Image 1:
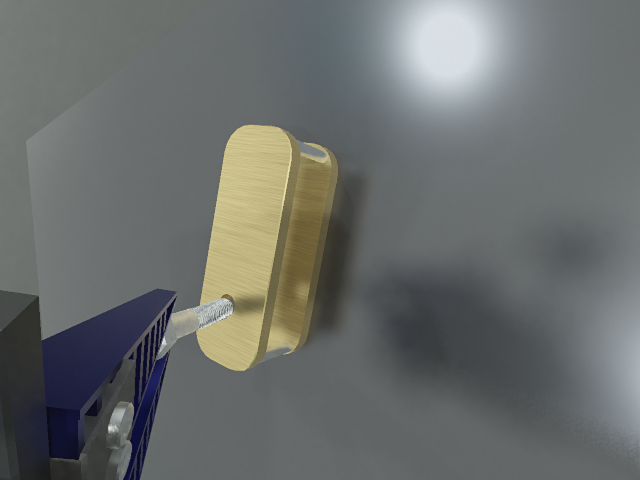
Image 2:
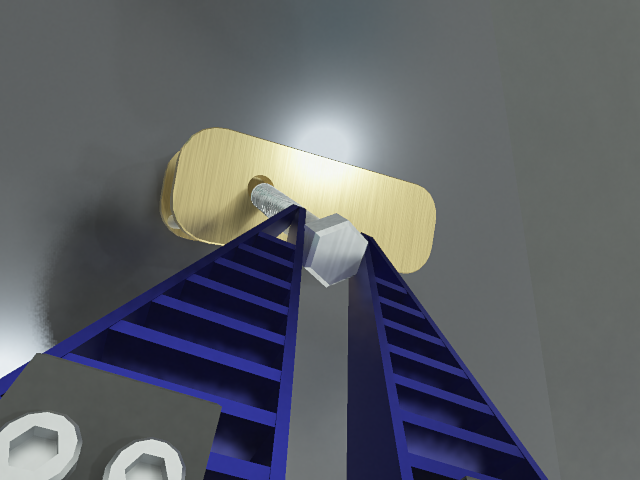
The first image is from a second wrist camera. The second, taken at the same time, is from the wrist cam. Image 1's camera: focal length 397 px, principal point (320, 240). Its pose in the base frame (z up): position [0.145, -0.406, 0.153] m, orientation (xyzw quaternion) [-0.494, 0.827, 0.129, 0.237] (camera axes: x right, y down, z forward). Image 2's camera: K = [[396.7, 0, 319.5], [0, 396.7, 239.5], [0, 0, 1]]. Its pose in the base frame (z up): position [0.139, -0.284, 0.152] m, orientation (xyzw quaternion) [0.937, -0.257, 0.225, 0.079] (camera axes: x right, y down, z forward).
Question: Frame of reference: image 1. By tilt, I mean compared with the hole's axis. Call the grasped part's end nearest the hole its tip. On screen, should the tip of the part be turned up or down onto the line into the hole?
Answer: down
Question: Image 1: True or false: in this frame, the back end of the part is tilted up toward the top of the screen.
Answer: False
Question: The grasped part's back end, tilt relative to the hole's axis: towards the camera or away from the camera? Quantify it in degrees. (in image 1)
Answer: 17 deg towards
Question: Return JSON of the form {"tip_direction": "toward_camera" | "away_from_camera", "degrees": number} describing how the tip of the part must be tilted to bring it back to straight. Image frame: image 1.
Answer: {"tip_direction": "toward_camera", "degrees": 17}
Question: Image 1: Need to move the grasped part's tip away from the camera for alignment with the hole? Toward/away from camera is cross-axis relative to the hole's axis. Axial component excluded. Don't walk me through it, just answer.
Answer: yes
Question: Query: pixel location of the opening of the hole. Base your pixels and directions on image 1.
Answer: (226, 304)
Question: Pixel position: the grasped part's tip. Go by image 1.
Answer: (224, 308)
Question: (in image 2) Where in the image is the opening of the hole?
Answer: (261, 189)
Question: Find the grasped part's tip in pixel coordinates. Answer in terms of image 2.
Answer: (263, 195)
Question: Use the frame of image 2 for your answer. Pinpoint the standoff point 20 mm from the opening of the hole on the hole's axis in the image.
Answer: (286, 183)
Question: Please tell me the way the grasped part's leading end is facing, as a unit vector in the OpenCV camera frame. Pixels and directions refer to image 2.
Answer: [-0.43, -0.34, 0.84]
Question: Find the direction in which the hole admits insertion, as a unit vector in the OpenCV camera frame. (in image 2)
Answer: [-0.46, -0.03, 0.89]
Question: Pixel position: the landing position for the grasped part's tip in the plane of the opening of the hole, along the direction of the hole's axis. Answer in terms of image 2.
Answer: (259, 196)
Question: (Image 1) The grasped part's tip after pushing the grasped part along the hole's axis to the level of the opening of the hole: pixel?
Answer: (231, 307)
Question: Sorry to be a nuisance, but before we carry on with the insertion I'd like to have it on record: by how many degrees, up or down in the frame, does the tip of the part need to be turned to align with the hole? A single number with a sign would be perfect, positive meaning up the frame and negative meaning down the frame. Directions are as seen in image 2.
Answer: -17°
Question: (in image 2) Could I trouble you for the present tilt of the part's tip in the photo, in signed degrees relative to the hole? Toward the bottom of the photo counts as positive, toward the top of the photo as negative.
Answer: -17°
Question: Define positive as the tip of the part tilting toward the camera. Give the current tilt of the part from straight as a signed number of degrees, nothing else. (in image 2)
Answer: -5
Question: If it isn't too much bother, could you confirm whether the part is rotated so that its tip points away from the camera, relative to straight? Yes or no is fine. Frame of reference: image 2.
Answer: Yes
